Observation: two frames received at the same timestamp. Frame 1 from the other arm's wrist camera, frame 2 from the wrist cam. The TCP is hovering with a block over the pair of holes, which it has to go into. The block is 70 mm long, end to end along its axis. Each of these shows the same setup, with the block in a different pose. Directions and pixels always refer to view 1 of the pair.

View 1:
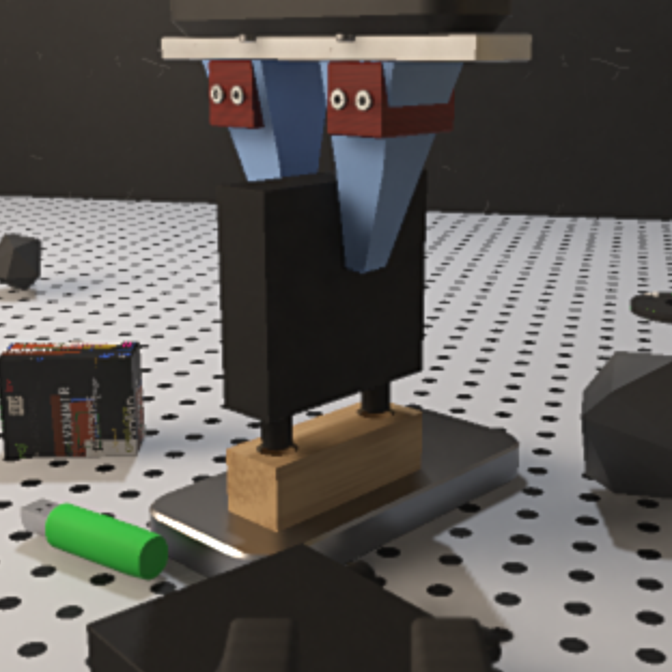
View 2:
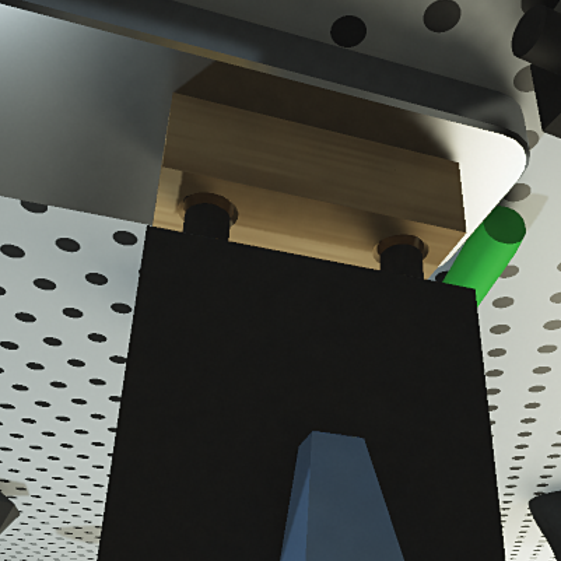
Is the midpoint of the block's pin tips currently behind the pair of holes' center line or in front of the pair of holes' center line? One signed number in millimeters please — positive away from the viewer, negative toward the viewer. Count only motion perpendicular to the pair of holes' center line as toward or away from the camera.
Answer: 0
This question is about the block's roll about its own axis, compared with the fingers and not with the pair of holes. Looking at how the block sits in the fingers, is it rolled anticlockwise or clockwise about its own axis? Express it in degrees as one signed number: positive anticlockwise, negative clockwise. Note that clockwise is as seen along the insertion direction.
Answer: 0
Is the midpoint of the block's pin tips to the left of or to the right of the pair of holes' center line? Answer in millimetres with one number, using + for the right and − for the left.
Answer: 0
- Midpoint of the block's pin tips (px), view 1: (328, 426)

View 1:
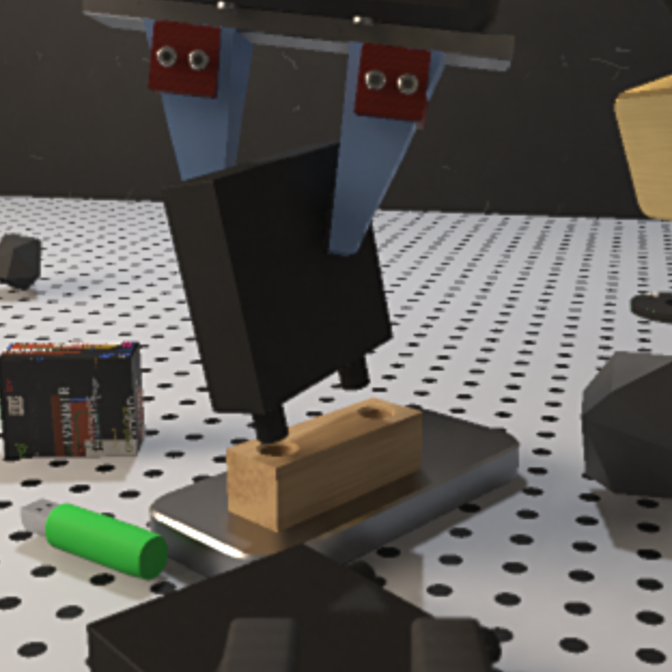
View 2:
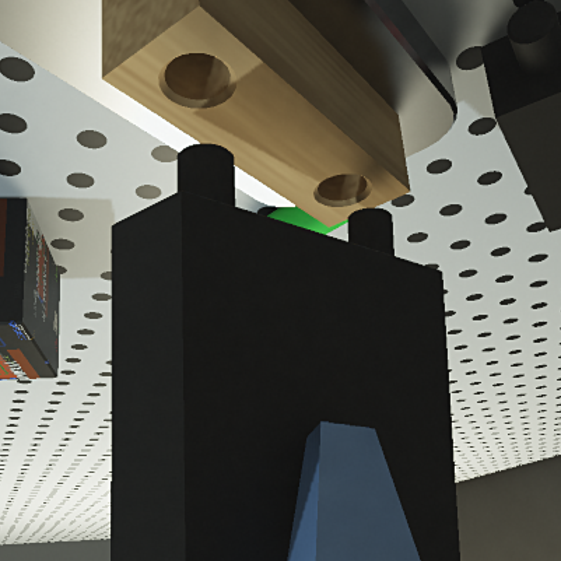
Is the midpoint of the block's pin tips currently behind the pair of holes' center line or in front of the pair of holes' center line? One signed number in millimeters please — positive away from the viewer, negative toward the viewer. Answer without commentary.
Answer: -3
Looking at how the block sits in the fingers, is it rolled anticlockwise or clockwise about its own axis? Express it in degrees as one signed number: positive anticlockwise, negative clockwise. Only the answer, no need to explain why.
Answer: -27
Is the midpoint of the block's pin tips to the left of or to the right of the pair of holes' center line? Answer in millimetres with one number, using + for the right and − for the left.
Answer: -3
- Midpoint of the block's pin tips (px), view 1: (317, 411)
